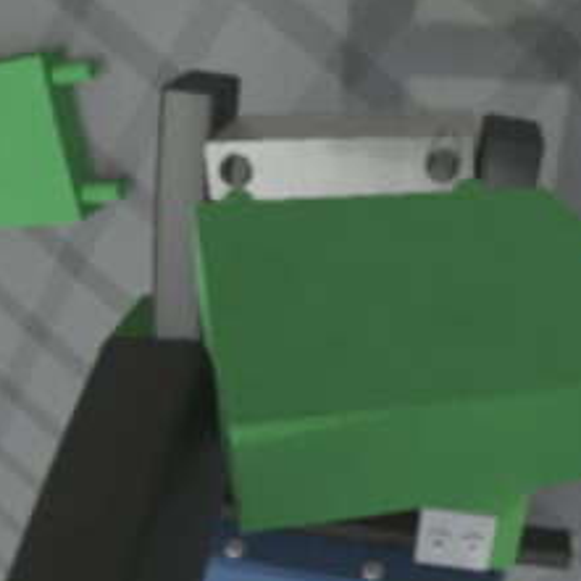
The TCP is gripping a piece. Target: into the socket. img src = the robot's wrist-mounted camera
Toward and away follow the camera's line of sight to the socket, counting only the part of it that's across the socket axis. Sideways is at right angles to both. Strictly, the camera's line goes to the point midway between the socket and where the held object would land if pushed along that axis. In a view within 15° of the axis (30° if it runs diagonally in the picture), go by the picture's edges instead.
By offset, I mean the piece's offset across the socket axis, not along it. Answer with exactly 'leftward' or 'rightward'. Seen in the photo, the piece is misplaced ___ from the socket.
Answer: rightward

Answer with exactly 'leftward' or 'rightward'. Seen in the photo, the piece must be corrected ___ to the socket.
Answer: leftward

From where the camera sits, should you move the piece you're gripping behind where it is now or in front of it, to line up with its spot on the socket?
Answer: Behind

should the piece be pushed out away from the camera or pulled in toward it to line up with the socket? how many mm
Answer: pushed out away from the camera, 3 mm

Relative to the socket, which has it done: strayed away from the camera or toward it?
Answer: toward

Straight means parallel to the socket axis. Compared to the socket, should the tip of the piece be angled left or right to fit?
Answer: Right.

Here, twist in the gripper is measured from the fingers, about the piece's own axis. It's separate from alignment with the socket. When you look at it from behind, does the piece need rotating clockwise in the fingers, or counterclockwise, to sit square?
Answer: counterclockwise

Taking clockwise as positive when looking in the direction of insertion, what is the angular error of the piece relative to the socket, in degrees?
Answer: 5°

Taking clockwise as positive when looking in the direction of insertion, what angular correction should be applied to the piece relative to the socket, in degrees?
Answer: -5°

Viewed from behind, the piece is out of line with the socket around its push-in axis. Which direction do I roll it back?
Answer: Counterclockwise
